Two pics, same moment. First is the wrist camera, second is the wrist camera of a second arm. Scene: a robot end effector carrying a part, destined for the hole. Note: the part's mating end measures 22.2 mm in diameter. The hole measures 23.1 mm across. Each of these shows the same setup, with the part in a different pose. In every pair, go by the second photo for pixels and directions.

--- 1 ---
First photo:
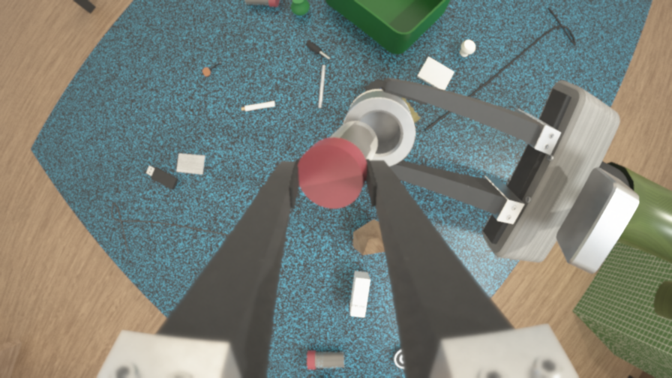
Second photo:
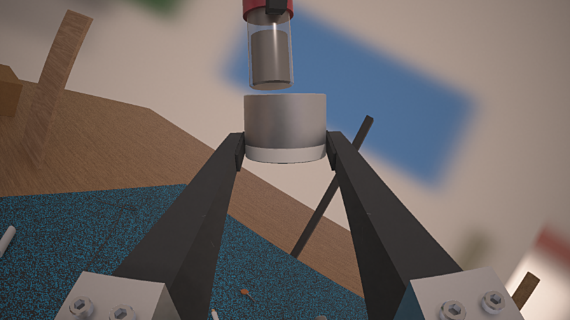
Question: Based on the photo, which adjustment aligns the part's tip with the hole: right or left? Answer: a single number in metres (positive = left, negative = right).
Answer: -0.006

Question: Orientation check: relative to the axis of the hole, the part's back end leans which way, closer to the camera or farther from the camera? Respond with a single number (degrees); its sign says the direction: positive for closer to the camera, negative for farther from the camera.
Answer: -8

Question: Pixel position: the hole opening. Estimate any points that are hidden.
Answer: (284, 94)

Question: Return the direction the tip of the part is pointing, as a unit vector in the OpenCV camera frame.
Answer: [0.05, 1.00, 0.06]

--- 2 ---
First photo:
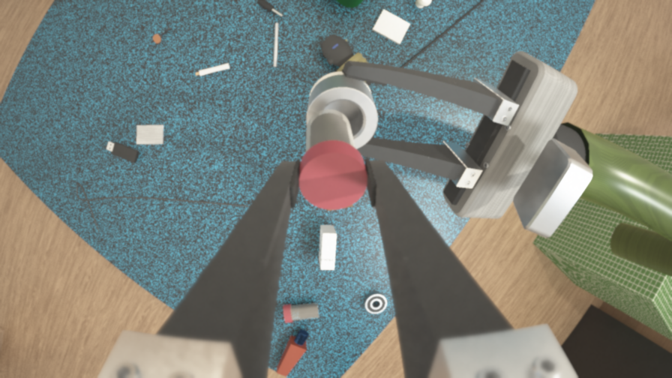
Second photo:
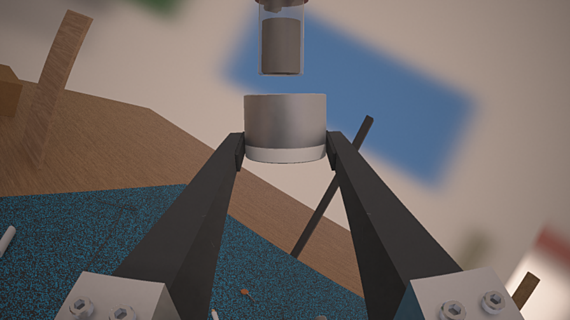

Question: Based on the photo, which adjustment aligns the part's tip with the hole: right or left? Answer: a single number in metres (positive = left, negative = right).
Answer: -0.002

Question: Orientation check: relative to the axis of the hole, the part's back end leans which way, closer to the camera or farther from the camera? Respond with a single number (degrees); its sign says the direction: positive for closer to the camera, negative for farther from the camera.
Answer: 2

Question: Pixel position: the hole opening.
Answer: (284, 94)

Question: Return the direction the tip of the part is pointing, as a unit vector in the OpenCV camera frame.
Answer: [-0.01, 0.97, 0.24]

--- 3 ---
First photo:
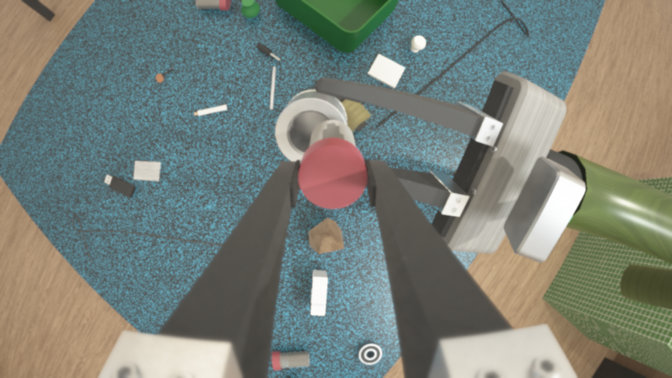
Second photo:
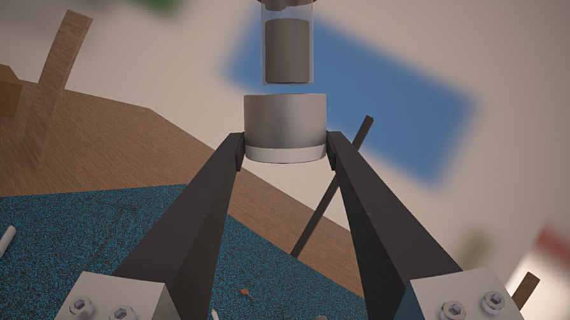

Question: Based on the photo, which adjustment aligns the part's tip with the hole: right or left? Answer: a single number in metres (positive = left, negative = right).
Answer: 0.001

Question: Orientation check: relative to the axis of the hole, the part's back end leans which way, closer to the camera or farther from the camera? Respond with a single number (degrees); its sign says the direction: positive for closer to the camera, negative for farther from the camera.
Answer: 2

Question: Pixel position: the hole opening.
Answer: (284, 94)

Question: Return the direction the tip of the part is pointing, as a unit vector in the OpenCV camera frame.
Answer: [0.00, 0.97, 0.23]

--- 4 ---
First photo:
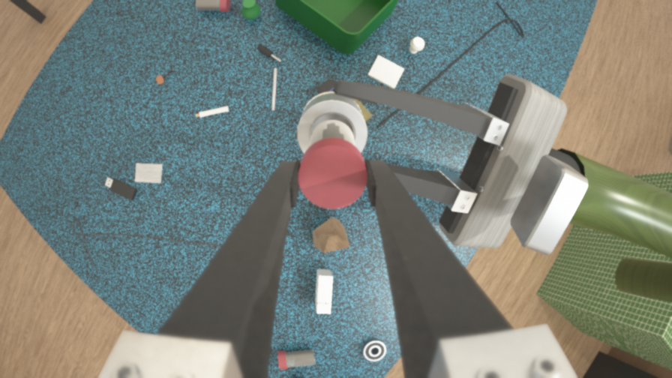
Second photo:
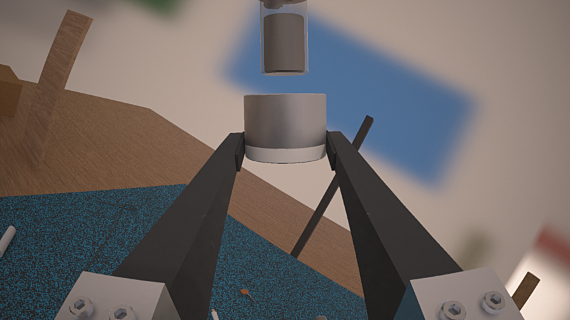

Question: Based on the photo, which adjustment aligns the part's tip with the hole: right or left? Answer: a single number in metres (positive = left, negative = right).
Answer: 0.000

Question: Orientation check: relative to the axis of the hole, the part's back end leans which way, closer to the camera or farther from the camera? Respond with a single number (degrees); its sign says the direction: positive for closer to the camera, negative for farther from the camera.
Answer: 0

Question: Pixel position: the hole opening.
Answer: (284, 94)

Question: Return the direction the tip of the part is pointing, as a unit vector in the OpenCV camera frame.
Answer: [0.01, 0.98, 0.20]

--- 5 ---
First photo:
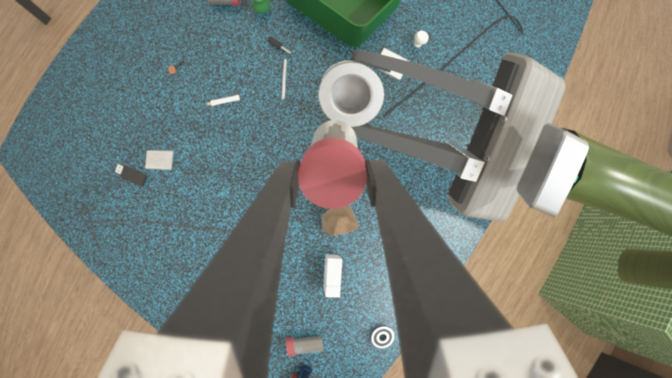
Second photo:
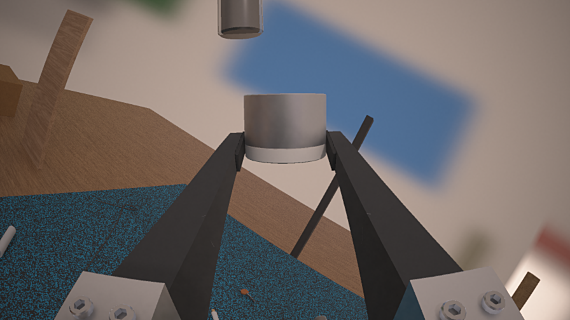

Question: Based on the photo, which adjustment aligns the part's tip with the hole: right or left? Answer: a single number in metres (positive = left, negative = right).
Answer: -0.021

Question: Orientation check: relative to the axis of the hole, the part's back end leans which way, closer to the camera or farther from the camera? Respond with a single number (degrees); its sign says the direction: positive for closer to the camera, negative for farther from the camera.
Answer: -1

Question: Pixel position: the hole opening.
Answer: (284, 94)

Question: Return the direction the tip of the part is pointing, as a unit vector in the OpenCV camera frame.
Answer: [0.04, 0.98, 0.18]

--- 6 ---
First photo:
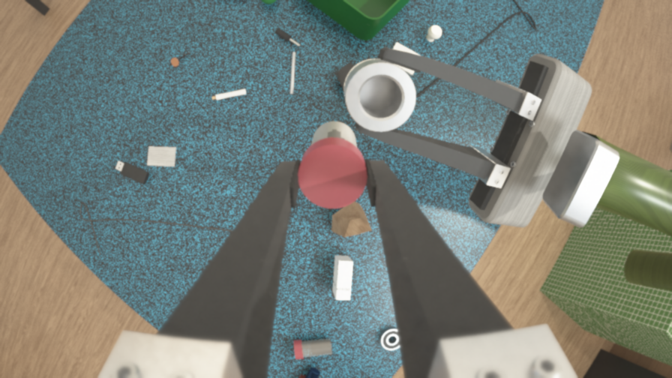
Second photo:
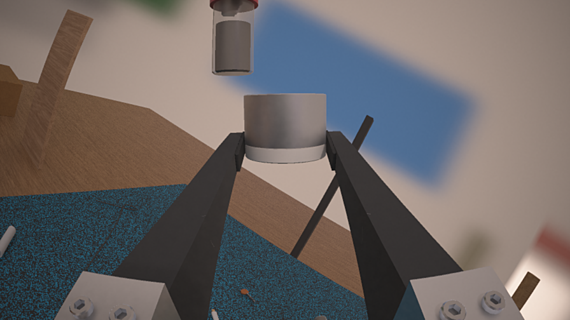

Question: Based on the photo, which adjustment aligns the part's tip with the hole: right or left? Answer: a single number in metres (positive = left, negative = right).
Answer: -0.026

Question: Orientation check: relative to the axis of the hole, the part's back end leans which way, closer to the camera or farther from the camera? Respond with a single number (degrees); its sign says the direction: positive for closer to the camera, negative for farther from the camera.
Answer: -2

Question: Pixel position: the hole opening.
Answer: (284, 94)

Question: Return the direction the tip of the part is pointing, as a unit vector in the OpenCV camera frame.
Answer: [0.00, 0.98, 0.18]
